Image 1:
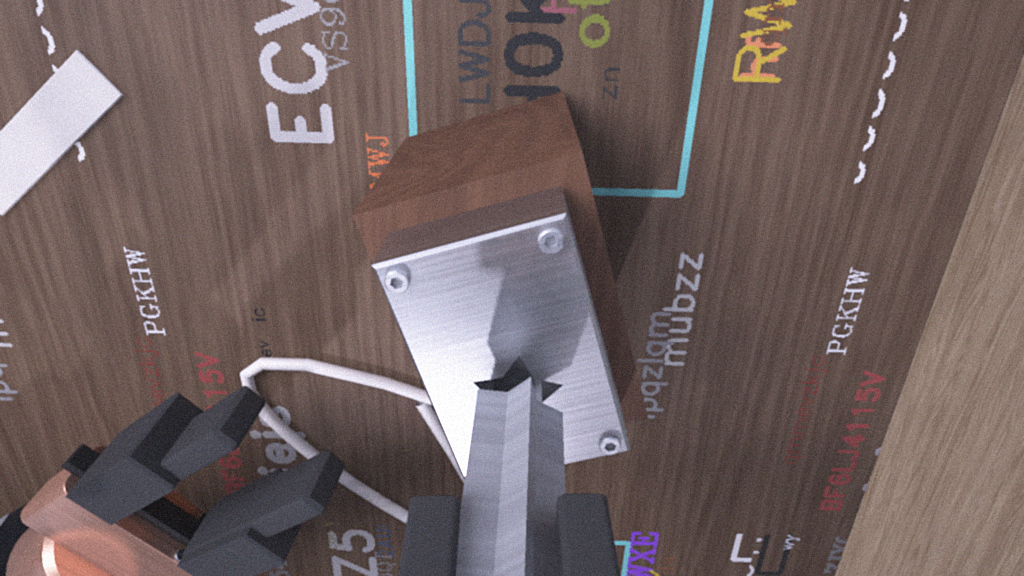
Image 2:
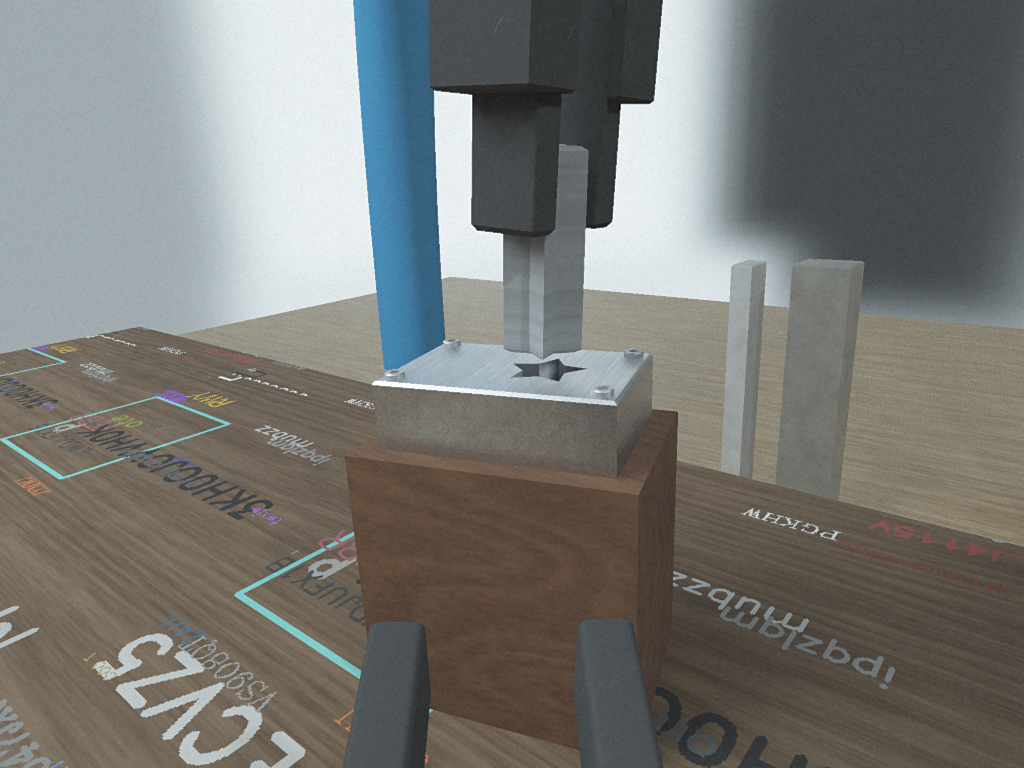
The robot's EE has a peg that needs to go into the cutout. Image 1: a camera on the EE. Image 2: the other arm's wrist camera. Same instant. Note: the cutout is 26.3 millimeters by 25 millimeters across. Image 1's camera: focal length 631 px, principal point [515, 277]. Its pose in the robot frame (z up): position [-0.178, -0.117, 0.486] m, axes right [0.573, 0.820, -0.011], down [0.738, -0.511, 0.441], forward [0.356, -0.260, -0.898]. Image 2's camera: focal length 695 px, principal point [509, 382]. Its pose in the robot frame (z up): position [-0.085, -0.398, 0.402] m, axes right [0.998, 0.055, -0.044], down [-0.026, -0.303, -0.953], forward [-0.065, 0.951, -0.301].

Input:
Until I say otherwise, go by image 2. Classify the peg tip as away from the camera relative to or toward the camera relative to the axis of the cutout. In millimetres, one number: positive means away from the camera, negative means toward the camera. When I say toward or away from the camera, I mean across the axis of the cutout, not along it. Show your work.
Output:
Image 2: tip at [542, 348], cutout at [545, 369]
Image 1: tip at [516, 408], cutout at [517, 395]
Let g be the gap along the axis, d the offset away from image 2's camera, and s the offset to the right in image 2
s ≈ -0.9 mm
In image 2 it looks 6.7 mm out along the axis: 0.96 g + 0.29 d = 6.7
In image 1 it looks -0.3 mm across the axis (right is positive): 0.81 d + 0.59 s = -0.3
Solving: g = 6.9 mm, d = 0.3 mm
Answer: 0.3
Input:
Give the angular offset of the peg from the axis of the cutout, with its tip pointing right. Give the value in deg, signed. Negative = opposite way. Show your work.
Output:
Tip at [542, 348]
30 mm back along its center line: [543, 256]
If it were straight, that would be at [539, 255]
The difference has a component of 4.2 px right
At about 3.25 px/mm, that's 4.2 / 3.25 = 1.3 mm
Its back end leans asin(1.3 / 30) = 2° that way, so its tip points left
Answer: -2
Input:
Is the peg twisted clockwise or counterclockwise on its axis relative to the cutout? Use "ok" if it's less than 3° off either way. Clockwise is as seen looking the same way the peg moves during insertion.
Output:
clockwise
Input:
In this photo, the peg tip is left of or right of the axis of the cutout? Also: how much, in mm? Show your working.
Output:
Tip at [542, 348], cutout at [545, 369]
Gap along the axis ≈ 6.9 mm
Pushed straight in, it lands at [542, 369]
Its miss has a component of 2.7 px left
Scale that way ≈ 3.08 px/mm
Offset = 2.7 / 3.08 = 0.9 mm
Answer: left, 0.9 mm
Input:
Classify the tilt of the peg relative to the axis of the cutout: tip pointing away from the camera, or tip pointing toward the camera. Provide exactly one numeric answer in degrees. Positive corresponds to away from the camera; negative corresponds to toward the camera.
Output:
4
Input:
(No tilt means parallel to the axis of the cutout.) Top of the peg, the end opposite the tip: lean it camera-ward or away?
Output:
Away
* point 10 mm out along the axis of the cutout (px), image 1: [517, 417]
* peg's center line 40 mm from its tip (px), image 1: [508, 530]
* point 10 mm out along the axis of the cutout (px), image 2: [544, 339]
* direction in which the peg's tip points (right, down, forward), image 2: [0.00, 0.93, 0.37]
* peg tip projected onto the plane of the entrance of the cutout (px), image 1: [516, 393]
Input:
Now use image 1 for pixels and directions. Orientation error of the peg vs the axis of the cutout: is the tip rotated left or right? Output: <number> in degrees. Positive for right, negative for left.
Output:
2
